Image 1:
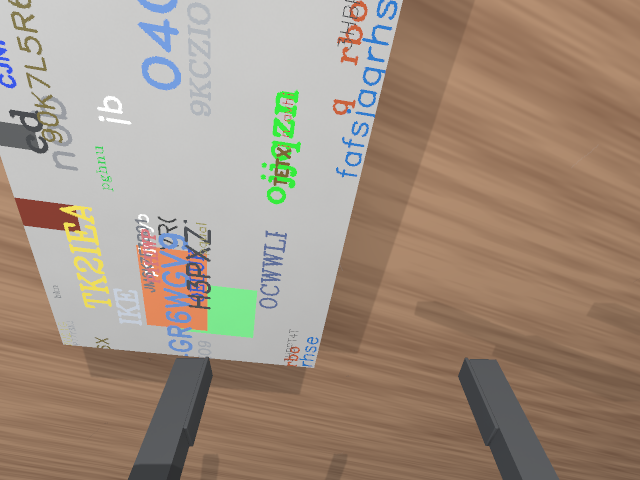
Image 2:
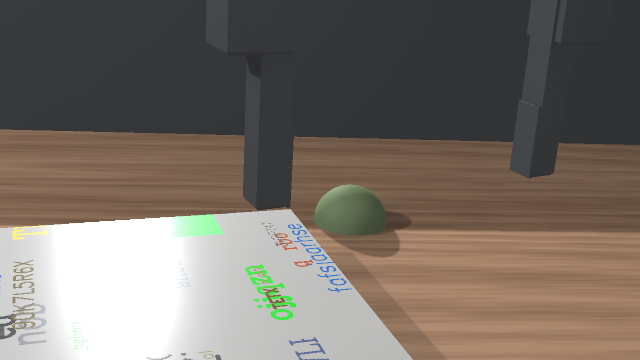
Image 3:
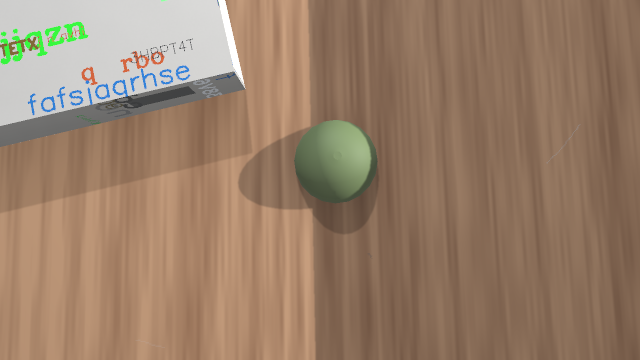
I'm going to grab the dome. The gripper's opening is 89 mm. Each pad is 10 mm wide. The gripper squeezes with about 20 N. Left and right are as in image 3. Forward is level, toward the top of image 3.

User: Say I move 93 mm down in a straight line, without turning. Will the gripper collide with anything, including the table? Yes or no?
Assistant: Yes
